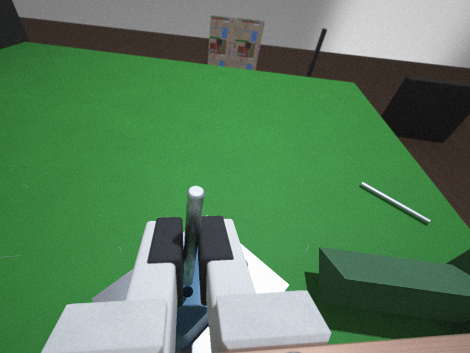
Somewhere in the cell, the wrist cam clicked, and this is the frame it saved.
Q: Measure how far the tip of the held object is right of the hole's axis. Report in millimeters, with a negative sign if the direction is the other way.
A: -0.1
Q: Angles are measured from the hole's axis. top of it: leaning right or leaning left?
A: right
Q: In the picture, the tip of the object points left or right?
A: left
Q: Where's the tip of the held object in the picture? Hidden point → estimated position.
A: [187, 281]
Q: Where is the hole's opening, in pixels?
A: [187, 291]
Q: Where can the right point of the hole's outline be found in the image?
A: [192, 291]
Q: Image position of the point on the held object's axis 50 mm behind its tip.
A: [193, 221]
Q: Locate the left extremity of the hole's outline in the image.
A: [182, 291]
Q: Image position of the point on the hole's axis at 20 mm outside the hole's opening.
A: [187, 274]
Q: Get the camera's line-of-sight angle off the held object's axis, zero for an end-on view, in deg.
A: 23°
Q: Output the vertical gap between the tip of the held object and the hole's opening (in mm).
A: 10.7 mm
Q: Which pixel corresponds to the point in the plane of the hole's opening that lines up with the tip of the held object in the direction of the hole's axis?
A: [187, 290]
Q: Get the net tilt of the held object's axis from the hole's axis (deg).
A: 2°
